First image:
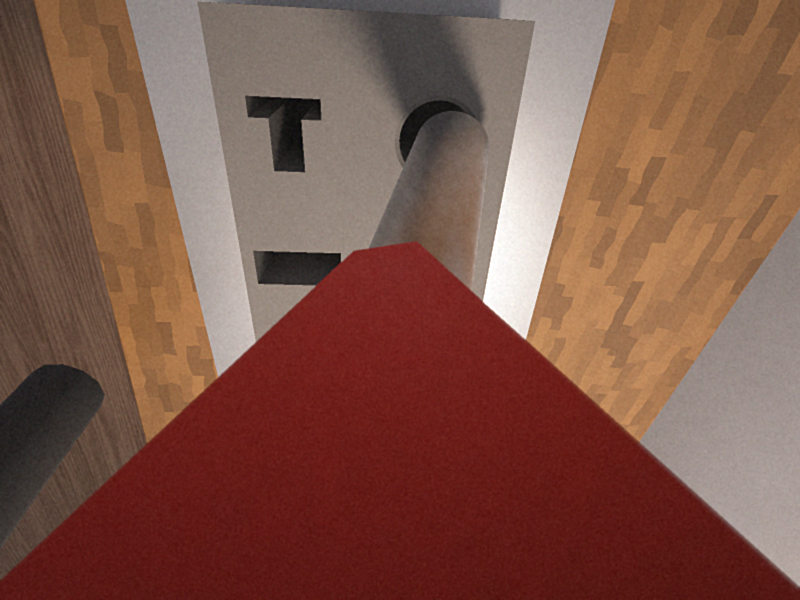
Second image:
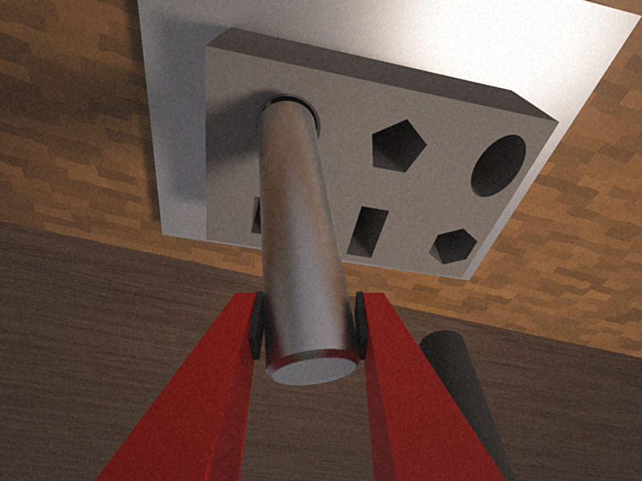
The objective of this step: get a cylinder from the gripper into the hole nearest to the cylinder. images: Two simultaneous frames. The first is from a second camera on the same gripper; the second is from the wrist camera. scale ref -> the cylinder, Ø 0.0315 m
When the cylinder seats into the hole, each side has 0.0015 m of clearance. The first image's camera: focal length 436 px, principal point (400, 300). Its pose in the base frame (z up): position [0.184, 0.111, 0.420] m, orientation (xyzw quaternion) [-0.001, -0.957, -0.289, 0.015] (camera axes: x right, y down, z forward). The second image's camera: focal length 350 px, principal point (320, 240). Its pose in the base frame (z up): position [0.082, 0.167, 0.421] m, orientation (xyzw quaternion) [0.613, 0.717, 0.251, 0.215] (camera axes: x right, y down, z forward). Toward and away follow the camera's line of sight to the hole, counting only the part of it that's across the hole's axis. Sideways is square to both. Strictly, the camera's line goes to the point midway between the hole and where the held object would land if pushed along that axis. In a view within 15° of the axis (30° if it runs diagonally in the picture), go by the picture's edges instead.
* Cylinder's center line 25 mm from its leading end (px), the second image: (289, 154)
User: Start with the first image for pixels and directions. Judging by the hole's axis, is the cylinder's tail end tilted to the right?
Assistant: No
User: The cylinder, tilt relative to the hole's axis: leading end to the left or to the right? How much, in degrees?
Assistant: Right, 16°
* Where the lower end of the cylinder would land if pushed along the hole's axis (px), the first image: (449, 140)
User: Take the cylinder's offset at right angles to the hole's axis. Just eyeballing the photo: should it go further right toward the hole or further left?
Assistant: It should go further left.
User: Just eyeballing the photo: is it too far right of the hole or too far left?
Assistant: It's too far right.
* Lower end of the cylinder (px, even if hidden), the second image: (286, 125)
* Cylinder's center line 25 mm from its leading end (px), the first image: (444, 174)
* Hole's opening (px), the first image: (437, 142)
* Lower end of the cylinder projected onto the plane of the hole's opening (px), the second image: (287, 118)
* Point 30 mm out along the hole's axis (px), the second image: (283, 148)
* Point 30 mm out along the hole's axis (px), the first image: (445, 162)
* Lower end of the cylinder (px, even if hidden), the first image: (452, 147)
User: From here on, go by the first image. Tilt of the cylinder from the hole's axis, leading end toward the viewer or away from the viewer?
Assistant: Toward
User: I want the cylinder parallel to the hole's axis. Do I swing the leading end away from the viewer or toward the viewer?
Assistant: Away
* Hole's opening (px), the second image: (288, 127)
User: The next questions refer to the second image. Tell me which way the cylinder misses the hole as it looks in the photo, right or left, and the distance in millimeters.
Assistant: Left, 1.3 millimeters
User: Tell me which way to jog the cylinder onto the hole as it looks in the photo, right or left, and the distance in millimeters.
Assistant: Right, 1.3 millimeters
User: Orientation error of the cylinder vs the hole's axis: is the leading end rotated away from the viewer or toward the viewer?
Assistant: Toward
